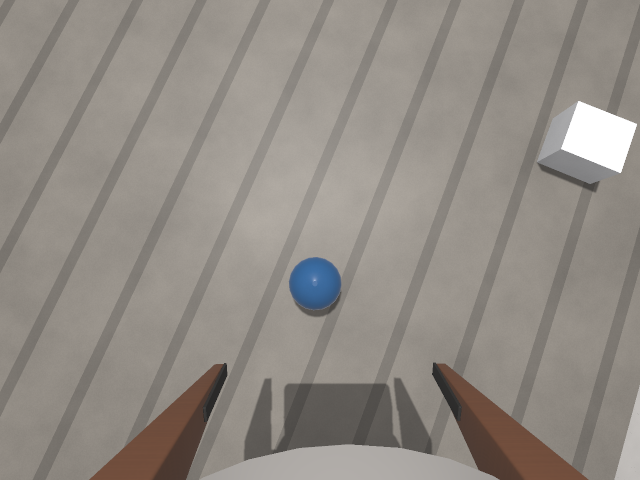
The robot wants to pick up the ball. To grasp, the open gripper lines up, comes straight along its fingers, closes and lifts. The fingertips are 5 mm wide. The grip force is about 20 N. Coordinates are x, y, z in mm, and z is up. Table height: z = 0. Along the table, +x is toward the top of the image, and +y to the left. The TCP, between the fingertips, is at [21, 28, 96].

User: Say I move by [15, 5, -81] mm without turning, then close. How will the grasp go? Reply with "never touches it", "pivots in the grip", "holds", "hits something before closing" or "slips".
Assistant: slips

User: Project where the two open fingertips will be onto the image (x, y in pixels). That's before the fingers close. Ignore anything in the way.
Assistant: [256, 308] and [378, 307]

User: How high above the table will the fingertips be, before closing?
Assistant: 15 mm

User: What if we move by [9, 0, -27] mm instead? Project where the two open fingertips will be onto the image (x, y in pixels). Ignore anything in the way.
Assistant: [244, 331] and [410, 330]

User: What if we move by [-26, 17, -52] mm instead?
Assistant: [222, 393] and [368, 393]

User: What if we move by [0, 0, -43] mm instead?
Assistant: [251, 345] and [402, 344]

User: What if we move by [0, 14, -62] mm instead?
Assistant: [233, 338] and [368, 338]

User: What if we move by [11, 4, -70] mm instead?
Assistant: [255, 316] and [383, 316]

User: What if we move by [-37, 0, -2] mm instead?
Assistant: [225, 474] and [434, 473]

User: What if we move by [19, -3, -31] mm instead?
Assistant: [253, 310] and [413, 309]

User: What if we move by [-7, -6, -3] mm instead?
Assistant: [245, 384] and [446, 383]
